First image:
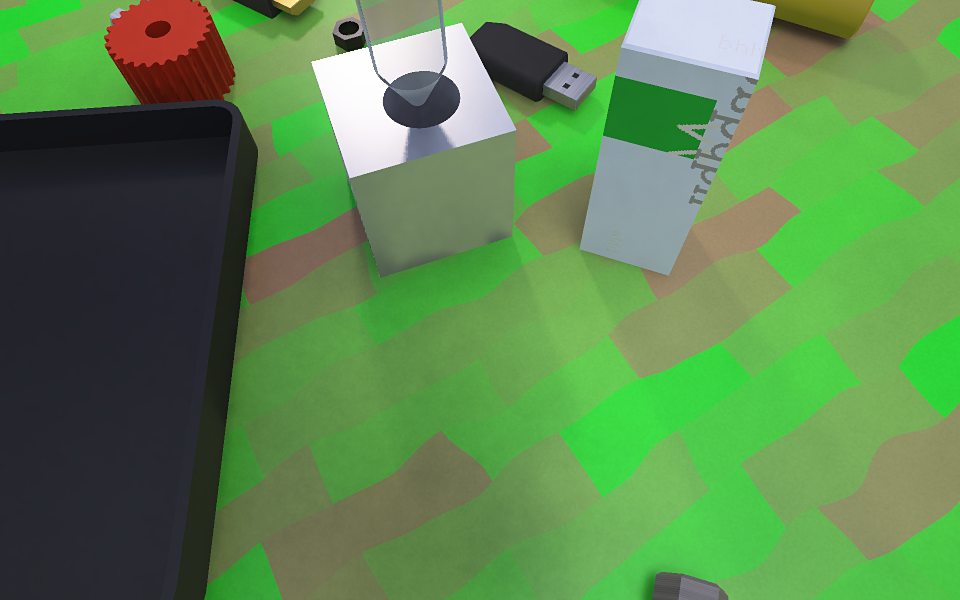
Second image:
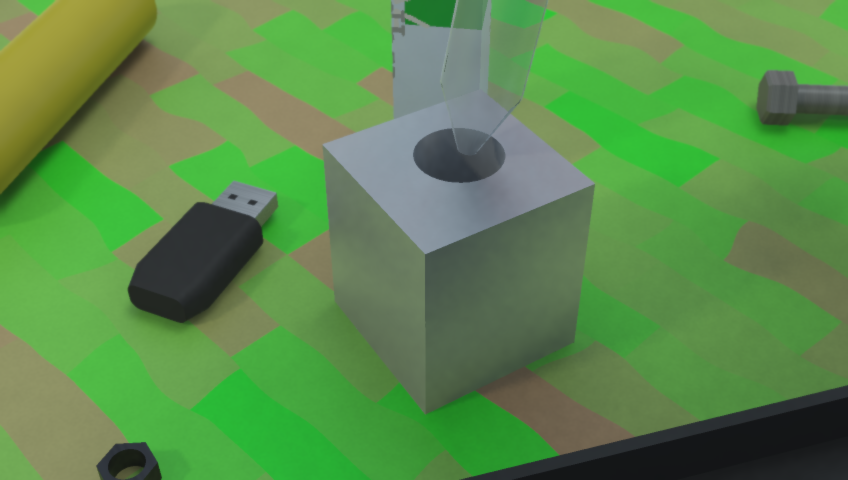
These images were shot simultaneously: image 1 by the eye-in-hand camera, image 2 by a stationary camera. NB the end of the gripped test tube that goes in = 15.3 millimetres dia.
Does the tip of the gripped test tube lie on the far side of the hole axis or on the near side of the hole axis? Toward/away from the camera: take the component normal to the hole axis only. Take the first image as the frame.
Near side
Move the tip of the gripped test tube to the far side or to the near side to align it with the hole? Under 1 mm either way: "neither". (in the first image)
Far side
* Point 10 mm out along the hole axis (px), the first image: x=416, y=64
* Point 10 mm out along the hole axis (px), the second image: x=460, y=110
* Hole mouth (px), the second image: x=459, y=154
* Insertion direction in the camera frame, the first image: [0.02, 0.49, 0.87]
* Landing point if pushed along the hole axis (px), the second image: x=466, y=155
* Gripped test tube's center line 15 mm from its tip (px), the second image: x=483, y=81
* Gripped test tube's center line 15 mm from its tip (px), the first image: x=409, y=54
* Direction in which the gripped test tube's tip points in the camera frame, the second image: [-0.17, 0.77, 0.62]
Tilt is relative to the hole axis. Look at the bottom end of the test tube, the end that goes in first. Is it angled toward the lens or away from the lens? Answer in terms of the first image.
away
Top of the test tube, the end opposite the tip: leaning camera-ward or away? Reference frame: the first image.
Camera-ward
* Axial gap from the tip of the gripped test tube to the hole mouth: 1 mm
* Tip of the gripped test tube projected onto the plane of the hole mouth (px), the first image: x=418, y=103
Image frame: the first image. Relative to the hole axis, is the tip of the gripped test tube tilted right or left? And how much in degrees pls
1.4° right
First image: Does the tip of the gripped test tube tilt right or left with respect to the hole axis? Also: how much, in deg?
1.4° right
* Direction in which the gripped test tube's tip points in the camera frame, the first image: [0.02, 0.33, 0.94]
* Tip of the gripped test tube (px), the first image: x=417, y=98
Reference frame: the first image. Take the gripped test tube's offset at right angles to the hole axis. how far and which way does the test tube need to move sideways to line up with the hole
1 mm right
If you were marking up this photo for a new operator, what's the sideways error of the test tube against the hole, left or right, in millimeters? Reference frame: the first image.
Left, 1 mm
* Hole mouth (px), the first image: x=421, y=98
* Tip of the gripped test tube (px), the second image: x=467, y=149
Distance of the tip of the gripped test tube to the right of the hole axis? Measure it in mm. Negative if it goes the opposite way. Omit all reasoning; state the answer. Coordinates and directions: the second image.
1
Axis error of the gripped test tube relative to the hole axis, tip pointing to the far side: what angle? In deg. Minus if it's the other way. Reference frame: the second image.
-2.6
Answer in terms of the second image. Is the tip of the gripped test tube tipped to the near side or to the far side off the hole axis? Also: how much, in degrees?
2.6° to the near side
